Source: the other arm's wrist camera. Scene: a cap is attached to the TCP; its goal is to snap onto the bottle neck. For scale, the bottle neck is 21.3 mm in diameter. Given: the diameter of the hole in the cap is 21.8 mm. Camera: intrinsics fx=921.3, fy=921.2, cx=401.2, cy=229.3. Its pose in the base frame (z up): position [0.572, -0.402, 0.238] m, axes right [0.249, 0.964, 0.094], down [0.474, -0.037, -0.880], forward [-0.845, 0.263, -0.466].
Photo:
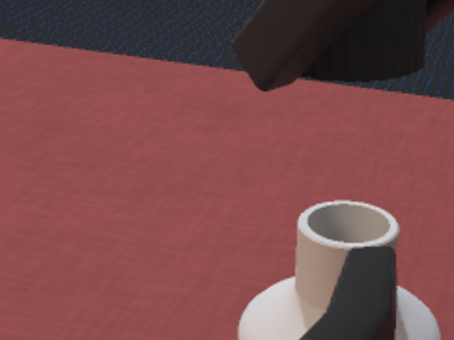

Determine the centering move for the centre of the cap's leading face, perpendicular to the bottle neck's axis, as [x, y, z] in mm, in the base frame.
[-3.3, 2.3, 0.0]
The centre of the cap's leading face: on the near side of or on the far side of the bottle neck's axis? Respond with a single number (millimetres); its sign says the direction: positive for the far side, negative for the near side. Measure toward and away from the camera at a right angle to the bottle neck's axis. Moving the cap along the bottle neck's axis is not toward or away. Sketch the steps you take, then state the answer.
Bottom at (353, 62), bottle neck at (348, 222)
Gap along the axis ≈ 35.9 mm
Pushed straight on, it lands at (341, 230)
Its miss has a component of 8.4 px to the near side
Scale that way ≈ 2.25 px/mm
Offset = 8.4 / 2.25 = 3.7 mm
Answer: -3.7
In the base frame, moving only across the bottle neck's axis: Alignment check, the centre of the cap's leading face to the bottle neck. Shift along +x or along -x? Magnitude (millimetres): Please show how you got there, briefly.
Move right ≈ 1.5 mm, along [0.23, 0.97, 0.00]
Move to the far side ≈ 3.7 mm, along [-0.97, 0.23, 0.00]
x: 1.5 × 0.23 + 3.7 × -0.97 = -3.2 mm
Answer: -x, 3.2 mm
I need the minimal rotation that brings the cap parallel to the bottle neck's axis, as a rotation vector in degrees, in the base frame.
[-4, 4, 0]
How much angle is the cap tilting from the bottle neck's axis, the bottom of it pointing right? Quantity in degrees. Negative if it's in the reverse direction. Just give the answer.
5
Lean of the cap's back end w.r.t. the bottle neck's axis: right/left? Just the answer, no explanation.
left
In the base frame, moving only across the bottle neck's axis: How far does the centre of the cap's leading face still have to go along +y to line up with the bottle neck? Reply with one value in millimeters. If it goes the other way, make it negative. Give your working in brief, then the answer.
Move right ≈ 1.5 mm, along [0.23, 0.97, 0.00]
Move to the far side ≈ 3.7 mm, along [-0.97, 0.23, 0.00]
y: 1.5 × 0.97 + 3.7 × 0.23 = 2.3 mm
Answer: 2.3
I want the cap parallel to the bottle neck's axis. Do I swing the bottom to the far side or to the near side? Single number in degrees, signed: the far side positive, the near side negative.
3
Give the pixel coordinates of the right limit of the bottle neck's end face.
(397, 226)
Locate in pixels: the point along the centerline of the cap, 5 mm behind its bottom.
(352, 36)
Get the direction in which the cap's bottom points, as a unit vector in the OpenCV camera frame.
[-0.01, 0.91, 0.42]
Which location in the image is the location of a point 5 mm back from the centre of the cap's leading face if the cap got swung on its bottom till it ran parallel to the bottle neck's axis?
(355, 36)
